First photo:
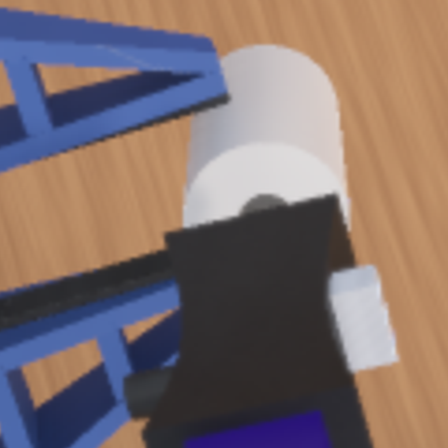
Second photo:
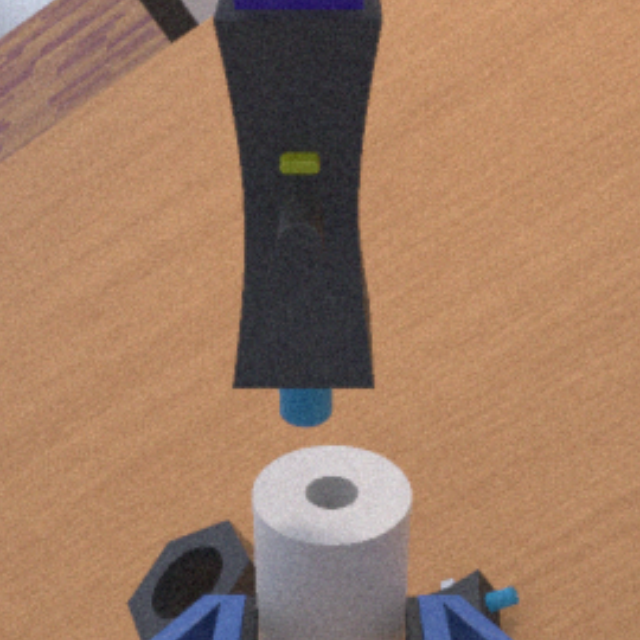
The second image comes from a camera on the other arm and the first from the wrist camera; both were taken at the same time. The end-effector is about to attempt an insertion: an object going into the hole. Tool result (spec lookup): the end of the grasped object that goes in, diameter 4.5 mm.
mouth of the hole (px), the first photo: (266, 219)
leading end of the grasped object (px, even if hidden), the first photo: (267, 236)
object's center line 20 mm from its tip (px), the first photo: (268, 360)
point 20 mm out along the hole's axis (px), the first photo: (267, 333)
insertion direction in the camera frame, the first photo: [0.00, -0.39, 0.92]
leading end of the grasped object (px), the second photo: (306, 412)
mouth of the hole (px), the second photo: (331, 492)
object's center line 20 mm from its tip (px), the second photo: (303, 196)
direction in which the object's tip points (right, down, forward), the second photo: [0.00, 0.85, 0.52]
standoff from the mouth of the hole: 8.1 mm
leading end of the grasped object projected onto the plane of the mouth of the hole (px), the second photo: (307, 488)
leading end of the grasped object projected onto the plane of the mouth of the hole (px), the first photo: (266, 194)
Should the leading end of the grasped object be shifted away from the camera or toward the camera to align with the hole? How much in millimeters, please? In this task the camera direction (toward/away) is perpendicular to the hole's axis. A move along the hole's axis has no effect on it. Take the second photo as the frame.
0.6 mm toward
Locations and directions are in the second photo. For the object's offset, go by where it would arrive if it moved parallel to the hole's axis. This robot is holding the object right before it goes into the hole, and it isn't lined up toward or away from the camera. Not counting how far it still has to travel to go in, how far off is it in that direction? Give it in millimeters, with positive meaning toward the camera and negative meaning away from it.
-0.6 mm
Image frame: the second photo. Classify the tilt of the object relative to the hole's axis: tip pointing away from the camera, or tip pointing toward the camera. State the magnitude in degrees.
0.0°
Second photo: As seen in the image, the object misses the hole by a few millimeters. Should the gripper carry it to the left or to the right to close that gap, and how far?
To the right, 2.2 mm
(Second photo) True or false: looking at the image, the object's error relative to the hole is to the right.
False
